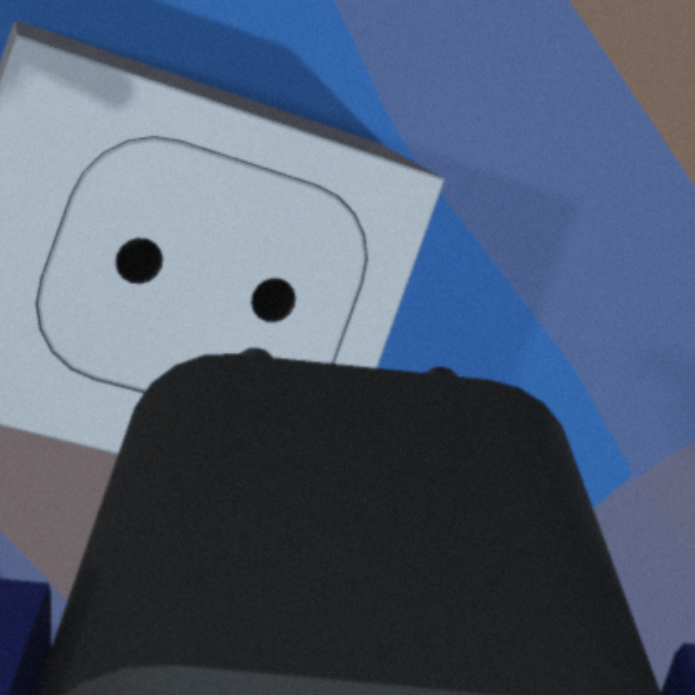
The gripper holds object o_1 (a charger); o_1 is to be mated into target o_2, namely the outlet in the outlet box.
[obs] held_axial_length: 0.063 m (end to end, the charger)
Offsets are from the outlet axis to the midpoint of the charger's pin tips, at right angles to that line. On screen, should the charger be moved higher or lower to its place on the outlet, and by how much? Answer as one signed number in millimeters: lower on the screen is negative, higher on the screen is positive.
-0.9 mm
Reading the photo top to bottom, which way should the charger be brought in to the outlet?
Toward the bottom
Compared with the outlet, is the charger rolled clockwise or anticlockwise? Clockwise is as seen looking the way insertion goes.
anticlockwise
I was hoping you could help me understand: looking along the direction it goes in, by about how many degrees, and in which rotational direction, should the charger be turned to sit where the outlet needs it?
14° clockwise
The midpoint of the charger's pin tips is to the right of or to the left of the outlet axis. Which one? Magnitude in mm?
7.9 mm right
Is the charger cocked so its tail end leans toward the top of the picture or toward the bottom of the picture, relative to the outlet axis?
down
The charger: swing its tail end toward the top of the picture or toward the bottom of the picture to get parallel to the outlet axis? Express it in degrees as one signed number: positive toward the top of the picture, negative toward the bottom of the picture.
5
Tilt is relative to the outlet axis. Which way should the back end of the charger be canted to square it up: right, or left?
It should be canted right.
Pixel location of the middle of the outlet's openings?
(207, 280)
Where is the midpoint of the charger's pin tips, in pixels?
(347, 374)
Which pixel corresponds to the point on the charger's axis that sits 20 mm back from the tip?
(349, 472)
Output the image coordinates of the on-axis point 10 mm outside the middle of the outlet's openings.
(219, 301)
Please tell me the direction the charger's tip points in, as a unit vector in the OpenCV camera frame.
[-0.02, -0.20, 0.98]
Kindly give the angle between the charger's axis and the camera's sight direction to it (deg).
24
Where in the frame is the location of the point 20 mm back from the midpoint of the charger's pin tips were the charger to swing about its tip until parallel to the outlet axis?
(406, 449)
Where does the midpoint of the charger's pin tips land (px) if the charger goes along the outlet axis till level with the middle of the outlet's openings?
(265, 270)
